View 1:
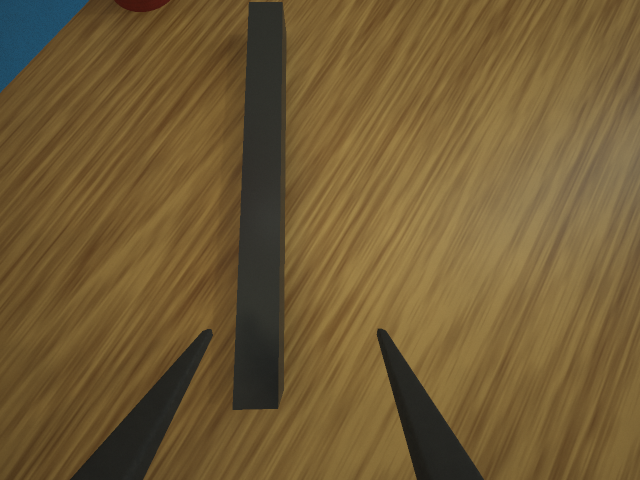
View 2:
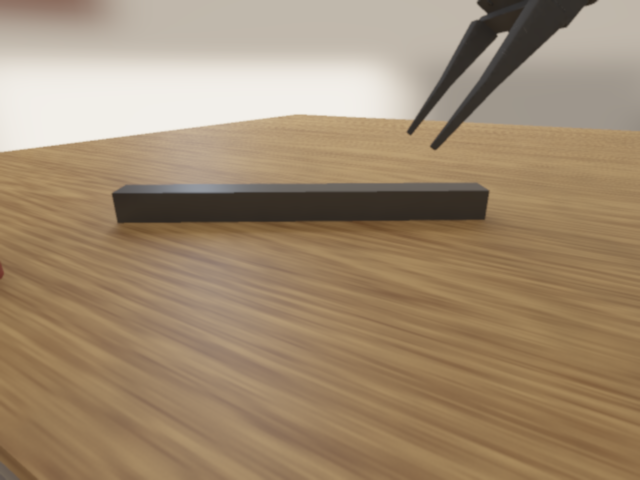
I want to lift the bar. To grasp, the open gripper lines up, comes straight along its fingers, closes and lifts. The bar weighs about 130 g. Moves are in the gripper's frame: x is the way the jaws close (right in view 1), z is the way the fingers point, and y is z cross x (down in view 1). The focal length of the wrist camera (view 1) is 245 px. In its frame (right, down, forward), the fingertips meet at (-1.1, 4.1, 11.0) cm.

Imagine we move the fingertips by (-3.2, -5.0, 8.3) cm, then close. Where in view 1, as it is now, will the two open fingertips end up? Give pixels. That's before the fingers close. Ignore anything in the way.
(198, 181) and (309, 181)

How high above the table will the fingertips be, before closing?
1.3 cm

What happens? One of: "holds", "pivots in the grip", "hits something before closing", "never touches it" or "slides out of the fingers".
holds

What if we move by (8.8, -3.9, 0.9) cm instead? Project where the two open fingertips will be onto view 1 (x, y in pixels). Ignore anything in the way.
(415, 246) and (591, 246)

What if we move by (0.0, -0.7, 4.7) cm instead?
(240, 265) and (361, 265)

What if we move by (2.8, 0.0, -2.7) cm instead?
(262, 392) and (472, 390)

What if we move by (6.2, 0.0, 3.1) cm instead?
(343, 289) and (473, 289)

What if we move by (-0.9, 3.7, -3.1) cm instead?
(176, 460) and (361, 459)

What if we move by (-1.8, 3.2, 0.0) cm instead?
(187, 380) and (334, 379)

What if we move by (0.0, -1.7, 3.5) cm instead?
(231, 261) and (366, 261)
